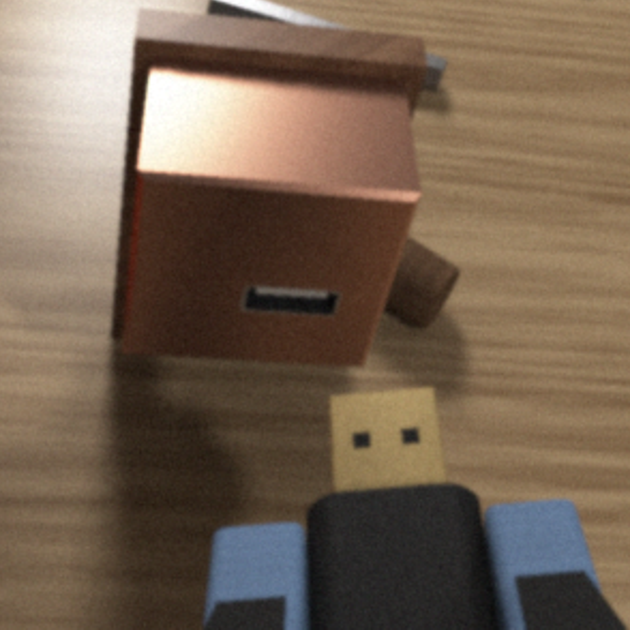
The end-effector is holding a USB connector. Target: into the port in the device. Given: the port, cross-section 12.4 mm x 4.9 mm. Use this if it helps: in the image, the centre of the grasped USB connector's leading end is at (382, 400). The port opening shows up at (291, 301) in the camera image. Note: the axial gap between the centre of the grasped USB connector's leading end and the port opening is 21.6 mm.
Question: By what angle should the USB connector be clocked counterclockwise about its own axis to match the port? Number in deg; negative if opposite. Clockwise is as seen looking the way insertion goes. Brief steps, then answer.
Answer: Across its leading end, its midline runs from (330, 405) to (435, 396)
Matched to the port, that would run from (330, 398) to (433, 403)
So it's rolled about 15° counterclockwise
So: -15
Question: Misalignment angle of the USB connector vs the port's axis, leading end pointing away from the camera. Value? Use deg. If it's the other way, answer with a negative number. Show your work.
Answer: Leading end at (382, 400)
20 mm back along its center line: (400, 588)
If it were straight, that would be at (400, 588)
The difference has a component of 0.0 px away from the camera
At about 4.5 px/mm, that's 0.0 / 4.5 = 0.0 mm
Its tail end leans asin(0.0 / 20) = 0° that way
So: 0
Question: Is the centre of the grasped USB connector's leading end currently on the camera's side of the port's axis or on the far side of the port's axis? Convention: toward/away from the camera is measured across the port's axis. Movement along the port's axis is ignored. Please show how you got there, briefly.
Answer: Leading end at (382, 400), port at (291, 301)
Gap along the axis ≈ 21.6 mm
Pushed straight in, it lands at (368, 247)
Its miss has a component of 49.0 px towards the camera
Scale that way ≈ 4.71 px/mm
Offset = 49.0 / 4.71 = 10.4 mm
So: Camera's side
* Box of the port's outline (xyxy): [243, 286, 339, 315]
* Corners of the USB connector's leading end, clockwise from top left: (328, 394), (434, 385), (435, 407), (331, 416)
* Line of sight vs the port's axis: 54°
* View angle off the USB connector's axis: 59°
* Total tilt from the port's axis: 0°
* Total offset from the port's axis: 14.9 mm
